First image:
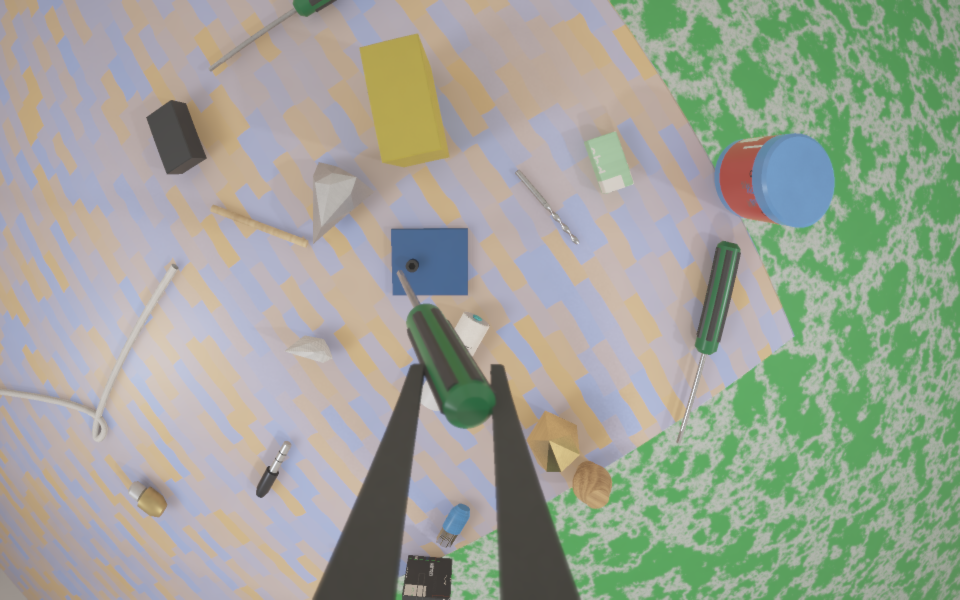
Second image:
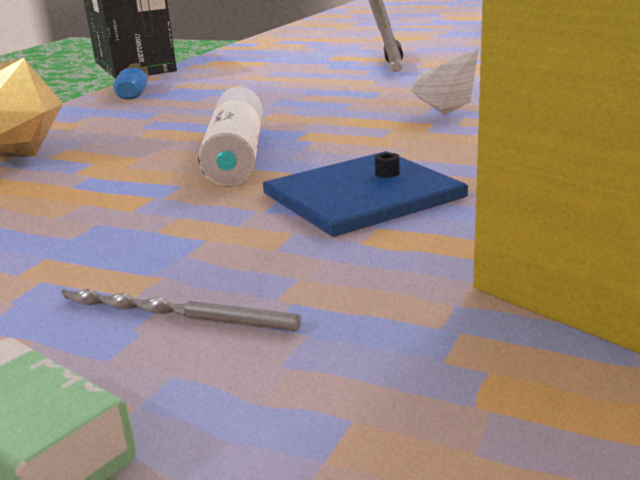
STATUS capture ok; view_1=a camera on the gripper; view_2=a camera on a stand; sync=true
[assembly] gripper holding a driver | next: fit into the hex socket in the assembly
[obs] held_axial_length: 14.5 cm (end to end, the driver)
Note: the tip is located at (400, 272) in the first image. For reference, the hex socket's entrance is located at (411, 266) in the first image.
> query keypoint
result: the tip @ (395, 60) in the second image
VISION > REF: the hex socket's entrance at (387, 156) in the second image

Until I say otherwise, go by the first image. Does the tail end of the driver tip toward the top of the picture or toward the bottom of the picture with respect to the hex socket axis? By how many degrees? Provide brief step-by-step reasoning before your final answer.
Tip at (400, 272)
50 mm back along its center line: (415, 303)
If it were straight, that would be at (384, 291)
The difference has a component of 13.3 px toward the bottom of the picture
At about 2.12 px/mm, that's 13.3 / 2.12 = 6.3 mm
Its tail end leans asin(6.3 / 50) = 7° that way, so its tip points toward the top of the picture
Answer: 7° down
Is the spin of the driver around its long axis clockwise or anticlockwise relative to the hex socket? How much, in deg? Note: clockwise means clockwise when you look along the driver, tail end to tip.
Can't tell exactly from this view: somewhere between 4° clockwise and 26° anticlockwise. I'd look again from closer, or from another side.
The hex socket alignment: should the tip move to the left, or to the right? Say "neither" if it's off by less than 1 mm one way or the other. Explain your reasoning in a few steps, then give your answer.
Tip at (400, 272), hex socket at (411, 266)
Gap along the axis ≈ 29.1 mm
Pushed straight in, it lands at (406, 264)
Its miss has a component of 5.1 px to the left
Scale that way ≈ 1.63 px/mm
Offset = 5.1 / 1.63 = 3.1 mm
Answer: right
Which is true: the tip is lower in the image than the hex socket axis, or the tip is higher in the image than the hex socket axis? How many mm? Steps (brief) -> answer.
Tip at (400, 272), hex socket at (411, 266)
Gap along the axis ≈ 29.1 mm
Pushed straight in, it lands at (406, 264)
Its miss has a component of 1.7 px toward the top of the picture
Scale that way ≈ 1.63 px/mm
Offset = 1.7 / 1.63 = 1.0 mm
Answer: 1.0 mm higher
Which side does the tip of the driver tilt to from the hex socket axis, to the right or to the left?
left
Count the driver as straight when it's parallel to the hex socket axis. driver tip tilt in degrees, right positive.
-16
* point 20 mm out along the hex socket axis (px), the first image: (407, 271)
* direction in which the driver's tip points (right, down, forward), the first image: [-0.29, -0.33, 0.90]
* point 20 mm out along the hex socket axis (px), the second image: (385, 92)
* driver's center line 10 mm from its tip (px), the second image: (384, 27)
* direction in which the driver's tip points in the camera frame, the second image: [0.36, 0.83, 0.42]
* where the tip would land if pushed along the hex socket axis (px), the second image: (397, 155)
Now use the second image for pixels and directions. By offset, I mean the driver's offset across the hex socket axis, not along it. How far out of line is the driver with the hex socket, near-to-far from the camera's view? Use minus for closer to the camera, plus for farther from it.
+1.0 mm
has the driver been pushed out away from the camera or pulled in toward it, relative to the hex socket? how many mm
pushed out away from the camera, 1.0 mm
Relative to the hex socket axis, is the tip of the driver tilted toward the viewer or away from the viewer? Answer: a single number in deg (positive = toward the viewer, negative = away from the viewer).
-4
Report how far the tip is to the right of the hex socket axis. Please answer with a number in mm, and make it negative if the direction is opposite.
+3.2
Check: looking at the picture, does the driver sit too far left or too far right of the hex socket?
Too far right
